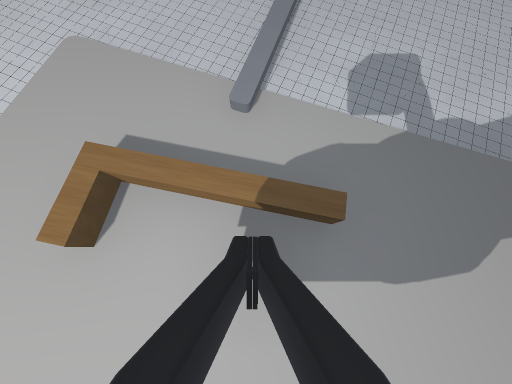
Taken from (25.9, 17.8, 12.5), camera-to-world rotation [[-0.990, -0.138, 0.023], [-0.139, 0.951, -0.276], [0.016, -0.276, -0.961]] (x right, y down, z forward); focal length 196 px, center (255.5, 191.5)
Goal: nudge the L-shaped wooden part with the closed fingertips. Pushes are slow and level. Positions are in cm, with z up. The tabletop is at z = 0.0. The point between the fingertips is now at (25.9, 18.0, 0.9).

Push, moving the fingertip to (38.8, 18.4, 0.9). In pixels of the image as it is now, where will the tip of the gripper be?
(29, 227)

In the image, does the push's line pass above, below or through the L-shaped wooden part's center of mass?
Below it

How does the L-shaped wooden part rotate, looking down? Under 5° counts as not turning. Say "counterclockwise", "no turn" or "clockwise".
clockwise

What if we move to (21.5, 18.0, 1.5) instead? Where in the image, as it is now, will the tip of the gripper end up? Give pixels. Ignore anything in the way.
(333, 263)
